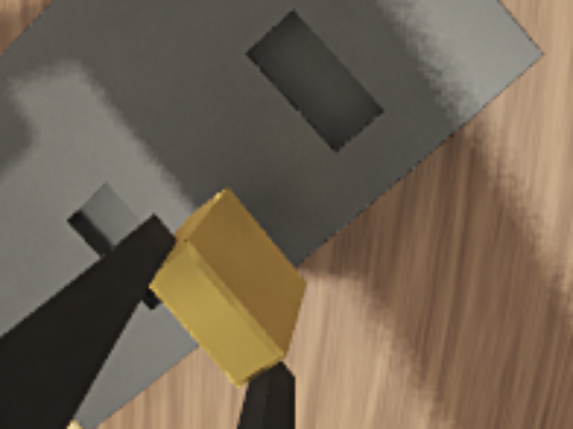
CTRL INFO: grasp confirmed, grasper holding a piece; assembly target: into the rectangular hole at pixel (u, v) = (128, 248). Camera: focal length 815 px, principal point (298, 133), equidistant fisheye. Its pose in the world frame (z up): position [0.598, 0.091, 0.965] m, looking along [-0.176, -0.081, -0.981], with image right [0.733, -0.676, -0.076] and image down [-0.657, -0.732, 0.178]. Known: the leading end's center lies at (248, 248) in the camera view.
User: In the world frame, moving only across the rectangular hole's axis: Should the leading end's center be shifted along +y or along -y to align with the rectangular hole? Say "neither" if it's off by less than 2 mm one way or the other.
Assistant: +y

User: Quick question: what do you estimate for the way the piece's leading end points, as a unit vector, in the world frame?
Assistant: [0.03, -0.02, -1.00]

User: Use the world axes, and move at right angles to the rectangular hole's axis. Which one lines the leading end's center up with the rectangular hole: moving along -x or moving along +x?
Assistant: -x

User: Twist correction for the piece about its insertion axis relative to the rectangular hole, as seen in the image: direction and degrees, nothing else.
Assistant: counterclockwise 4°

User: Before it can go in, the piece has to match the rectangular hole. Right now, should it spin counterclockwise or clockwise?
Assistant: counterclockwise

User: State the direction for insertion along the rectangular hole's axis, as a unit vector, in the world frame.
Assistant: [0.00, 0.00, -1.00]

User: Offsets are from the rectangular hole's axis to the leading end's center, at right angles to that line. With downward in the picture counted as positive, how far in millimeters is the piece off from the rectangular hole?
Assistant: -6 mm

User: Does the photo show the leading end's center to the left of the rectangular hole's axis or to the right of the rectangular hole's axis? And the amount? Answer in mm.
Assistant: Right, 31 mm

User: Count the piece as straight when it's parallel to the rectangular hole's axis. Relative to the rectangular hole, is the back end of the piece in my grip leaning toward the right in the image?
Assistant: No

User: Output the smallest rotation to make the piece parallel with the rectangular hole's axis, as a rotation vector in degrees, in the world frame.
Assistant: [1, 2, 0]
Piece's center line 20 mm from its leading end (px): (231, 282)
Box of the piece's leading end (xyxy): [196, 192, 300, 302]
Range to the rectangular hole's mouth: 19.8 cm
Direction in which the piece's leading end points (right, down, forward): [0.11, -0.19, 0.98]
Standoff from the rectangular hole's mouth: 14 mm
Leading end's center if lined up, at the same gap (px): (112, 267)
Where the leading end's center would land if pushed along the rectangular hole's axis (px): (256, 230)
